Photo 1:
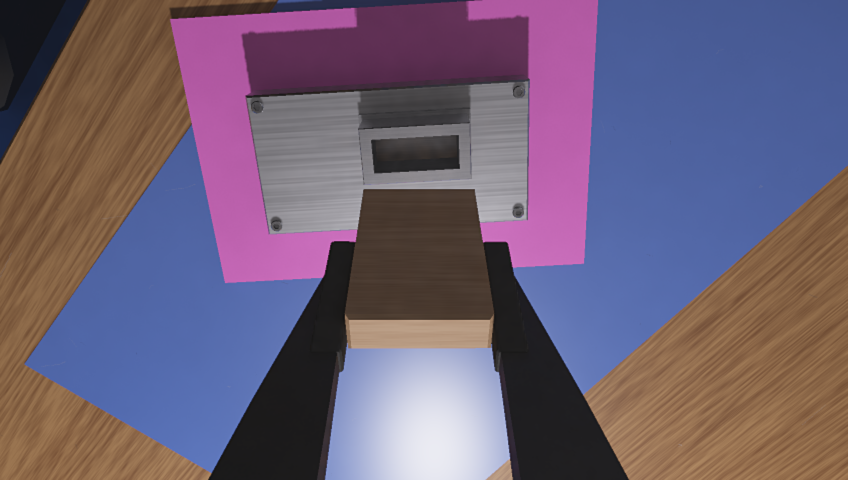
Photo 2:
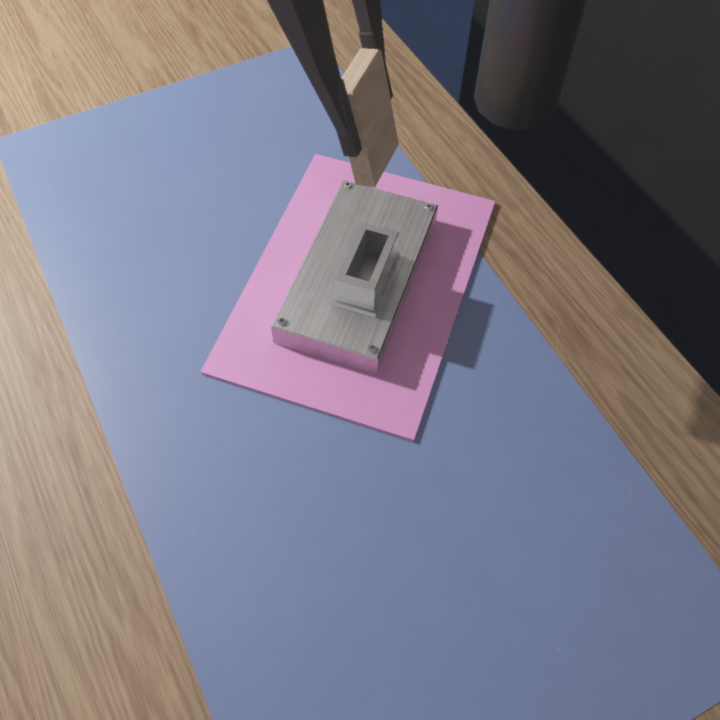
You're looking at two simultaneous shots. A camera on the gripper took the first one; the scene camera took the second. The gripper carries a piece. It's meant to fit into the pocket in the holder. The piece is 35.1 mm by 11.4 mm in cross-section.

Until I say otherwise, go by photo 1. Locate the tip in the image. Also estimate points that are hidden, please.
(419, 202)
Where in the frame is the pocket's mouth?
(415, 154)
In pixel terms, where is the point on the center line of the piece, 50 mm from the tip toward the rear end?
(419, 306)
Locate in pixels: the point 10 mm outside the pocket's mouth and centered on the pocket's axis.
(415, 160)
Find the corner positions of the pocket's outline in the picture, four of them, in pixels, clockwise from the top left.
(370, 139), (458, 134), (459, 168), (374, 173)
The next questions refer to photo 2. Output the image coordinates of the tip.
(377, 165)
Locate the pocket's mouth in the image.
(367, 254)
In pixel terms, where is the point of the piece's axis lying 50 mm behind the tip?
(360, 86)
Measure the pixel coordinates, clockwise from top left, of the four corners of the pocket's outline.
(365, 229), (388, 235), (369, 281), (345, 274)
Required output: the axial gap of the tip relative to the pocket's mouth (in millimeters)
80.8 mm
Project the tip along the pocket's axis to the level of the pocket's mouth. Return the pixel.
(373, 258)
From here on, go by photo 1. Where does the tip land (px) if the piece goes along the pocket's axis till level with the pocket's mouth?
(419, 144)
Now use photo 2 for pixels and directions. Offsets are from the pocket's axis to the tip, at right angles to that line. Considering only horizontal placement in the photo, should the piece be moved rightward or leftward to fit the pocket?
It should be moved leftward.
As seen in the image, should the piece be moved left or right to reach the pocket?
Left
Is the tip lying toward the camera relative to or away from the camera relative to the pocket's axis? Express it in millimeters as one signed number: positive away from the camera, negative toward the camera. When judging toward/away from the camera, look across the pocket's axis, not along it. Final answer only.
-3.0
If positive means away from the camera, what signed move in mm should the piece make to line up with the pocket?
+3.0 mm
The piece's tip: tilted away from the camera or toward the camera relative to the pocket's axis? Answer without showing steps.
toward
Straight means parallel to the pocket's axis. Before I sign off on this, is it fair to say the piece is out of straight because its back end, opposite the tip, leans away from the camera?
Yes
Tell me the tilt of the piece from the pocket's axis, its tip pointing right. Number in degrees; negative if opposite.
12
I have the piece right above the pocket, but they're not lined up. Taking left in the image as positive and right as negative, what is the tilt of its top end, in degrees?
12°
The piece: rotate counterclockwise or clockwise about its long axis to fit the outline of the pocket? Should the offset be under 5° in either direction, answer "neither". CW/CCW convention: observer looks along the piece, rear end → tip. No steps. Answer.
neither
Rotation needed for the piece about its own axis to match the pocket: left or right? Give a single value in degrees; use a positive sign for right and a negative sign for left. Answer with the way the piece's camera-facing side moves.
4
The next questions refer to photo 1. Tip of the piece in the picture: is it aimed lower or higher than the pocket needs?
higher
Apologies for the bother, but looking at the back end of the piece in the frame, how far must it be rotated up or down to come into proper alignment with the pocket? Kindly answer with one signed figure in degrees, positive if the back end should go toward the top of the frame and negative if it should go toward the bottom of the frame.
+13°
